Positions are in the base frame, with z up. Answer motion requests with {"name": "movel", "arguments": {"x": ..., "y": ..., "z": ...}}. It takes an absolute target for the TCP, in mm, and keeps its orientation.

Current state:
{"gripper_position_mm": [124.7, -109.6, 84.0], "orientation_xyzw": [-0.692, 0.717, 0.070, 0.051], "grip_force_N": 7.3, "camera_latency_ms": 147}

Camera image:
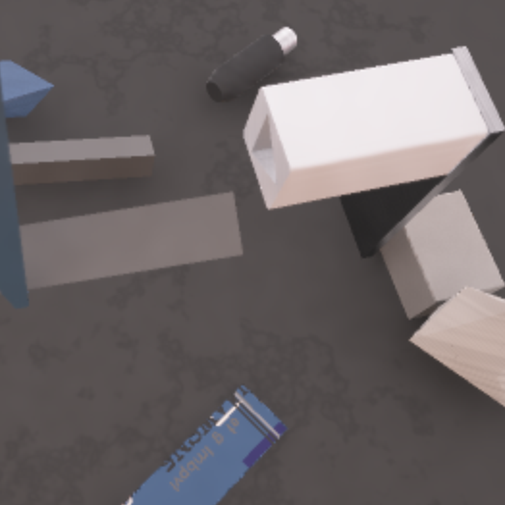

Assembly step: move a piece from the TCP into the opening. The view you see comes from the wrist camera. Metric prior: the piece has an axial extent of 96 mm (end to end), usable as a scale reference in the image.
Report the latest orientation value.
[-0.692, 0.717, 0.070, 0.051]
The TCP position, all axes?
[124.7, -109.6, 84.0]
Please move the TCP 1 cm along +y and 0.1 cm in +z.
{"name": "movel", "arguments": {"x": 124.7, "y": -99.6, "z": 85.0}}
